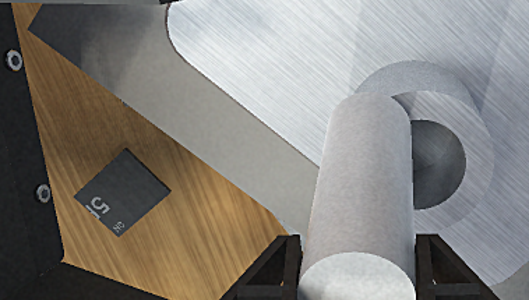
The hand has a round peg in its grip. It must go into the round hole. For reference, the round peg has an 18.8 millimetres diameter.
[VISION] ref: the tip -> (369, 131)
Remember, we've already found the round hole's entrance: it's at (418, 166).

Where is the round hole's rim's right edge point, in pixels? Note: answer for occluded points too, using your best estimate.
(465, 159)

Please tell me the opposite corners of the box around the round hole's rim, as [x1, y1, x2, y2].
[370, 119, 465, 209]

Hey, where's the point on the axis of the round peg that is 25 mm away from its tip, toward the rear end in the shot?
(364, 188)

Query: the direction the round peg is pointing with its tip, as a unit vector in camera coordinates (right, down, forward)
[0.05, -0.61, 0.79]

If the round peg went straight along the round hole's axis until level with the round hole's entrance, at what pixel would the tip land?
(368, 125)

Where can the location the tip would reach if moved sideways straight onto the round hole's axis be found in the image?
(419, 173)

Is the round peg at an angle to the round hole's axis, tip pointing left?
no

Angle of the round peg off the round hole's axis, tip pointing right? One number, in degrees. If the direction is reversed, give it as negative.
+4

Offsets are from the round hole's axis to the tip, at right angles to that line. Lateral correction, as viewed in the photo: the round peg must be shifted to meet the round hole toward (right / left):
Right

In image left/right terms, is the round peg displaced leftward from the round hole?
Yes

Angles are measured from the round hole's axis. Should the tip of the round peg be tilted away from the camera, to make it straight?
Yes

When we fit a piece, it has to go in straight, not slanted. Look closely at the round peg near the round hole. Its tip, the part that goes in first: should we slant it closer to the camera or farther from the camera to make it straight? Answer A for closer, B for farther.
B

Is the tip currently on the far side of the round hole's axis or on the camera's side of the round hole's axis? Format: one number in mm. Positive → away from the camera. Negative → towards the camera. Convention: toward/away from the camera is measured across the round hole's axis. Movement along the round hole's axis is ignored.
-12

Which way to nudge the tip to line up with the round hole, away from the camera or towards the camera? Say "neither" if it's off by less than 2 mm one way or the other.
away
